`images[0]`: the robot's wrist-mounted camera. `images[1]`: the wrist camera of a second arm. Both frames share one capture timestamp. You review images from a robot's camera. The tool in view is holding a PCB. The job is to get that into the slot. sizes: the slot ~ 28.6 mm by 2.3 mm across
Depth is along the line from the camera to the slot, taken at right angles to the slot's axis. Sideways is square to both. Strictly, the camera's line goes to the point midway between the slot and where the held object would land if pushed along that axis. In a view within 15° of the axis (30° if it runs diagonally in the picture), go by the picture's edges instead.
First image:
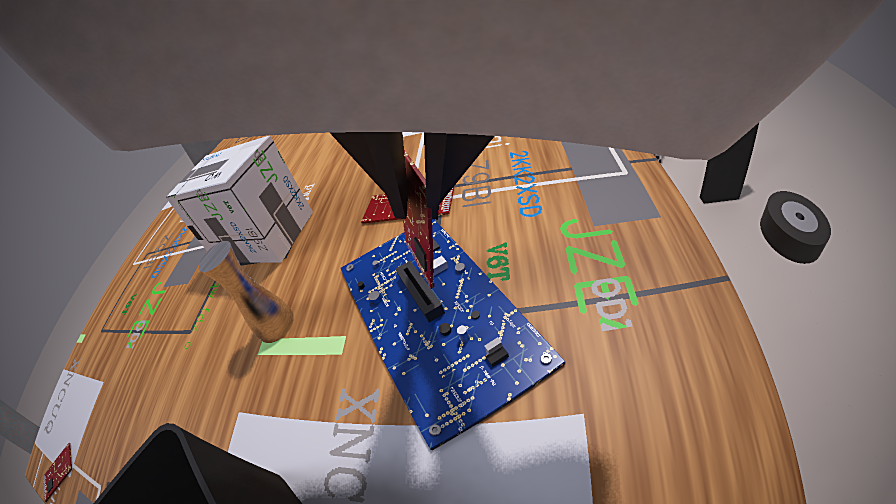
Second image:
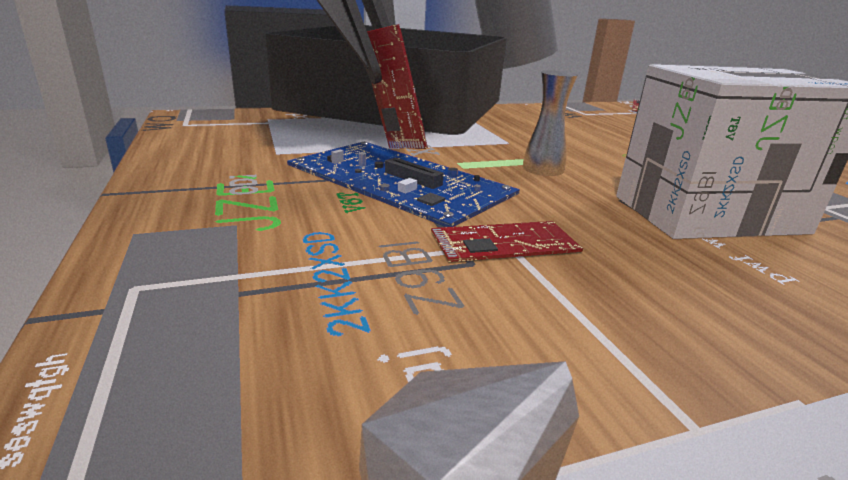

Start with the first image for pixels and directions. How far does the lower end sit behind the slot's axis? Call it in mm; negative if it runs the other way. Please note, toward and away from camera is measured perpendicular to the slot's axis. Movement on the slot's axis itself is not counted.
0.3
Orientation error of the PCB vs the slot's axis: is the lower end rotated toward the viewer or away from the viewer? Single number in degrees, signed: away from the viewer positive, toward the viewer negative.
13
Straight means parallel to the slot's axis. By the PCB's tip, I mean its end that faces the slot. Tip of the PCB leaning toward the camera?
No
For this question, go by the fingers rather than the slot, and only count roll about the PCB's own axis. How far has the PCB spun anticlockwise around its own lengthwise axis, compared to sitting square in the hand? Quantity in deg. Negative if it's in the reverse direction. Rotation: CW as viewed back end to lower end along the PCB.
27
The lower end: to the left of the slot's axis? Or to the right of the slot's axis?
Right
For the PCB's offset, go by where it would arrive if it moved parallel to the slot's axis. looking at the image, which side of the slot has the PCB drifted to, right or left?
right
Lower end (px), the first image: (419, 265)
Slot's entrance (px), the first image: (416, 285)
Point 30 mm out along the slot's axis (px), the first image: (395, 240)
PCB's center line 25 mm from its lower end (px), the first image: (416, 229)
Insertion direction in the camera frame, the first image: [0.23, 0.69, 0.69]
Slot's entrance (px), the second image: (413, 166)
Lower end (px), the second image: (407, 148)
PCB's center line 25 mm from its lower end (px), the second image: (396, 100)
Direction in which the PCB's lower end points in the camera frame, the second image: [0.23, 0.88, 0.41]
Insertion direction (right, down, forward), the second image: [-0.05, 0.89, 0.45]
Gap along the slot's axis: 11.1 mm
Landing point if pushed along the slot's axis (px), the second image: (407, 168)
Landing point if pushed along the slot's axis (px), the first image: (426, 280)
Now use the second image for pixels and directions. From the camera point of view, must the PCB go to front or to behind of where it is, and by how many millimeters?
To behind, 3.6 mm
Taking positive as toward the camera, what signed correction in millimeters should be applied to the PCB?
-3.6 mm
